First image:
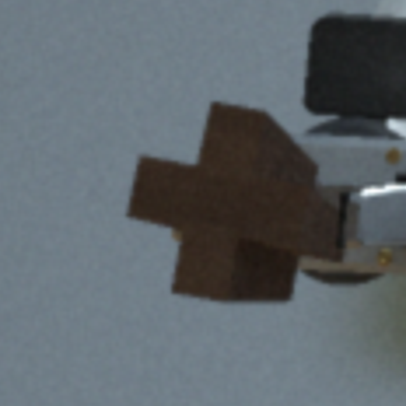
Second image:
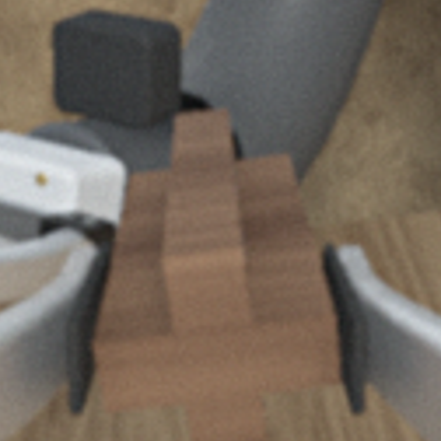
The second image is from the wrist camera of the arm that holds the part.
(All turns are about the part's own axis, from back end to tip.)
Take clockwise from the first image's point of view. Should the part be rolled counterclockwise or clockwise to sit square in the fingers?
Counterclockwise
